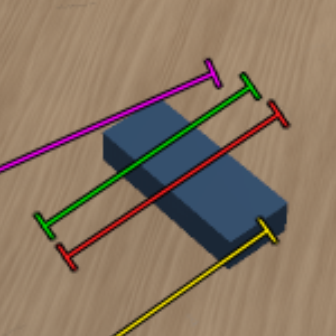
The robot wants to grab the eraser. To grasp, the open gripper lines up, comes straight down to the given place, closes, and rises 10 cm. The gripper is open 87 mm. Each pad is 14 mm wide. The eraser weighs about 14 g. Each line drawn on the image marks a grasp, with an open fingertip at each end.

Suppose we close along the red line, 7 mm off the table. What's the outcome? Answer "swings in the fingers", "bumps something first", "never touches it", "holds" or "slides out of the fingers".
holds
